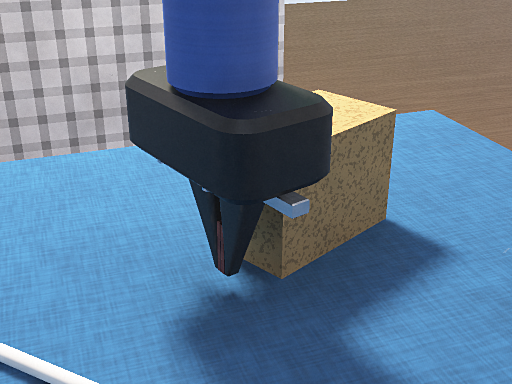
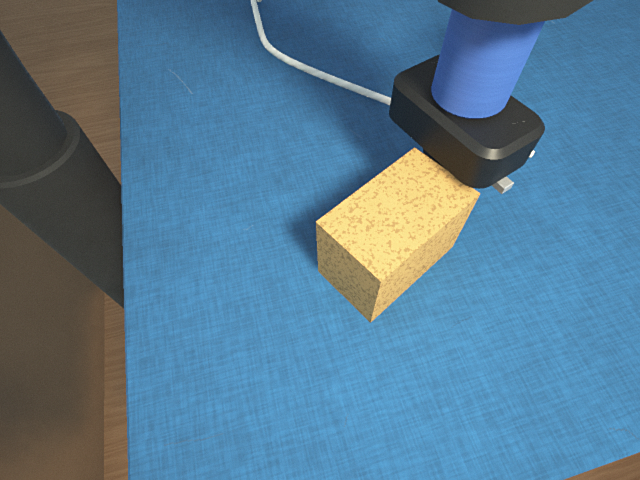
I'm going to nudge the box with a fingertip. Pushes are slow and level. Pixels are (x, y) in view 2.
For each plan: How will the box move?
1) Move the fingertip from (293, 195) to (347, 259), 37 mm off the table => It slides, and turns counterclockwise by about 35° (seen from above).
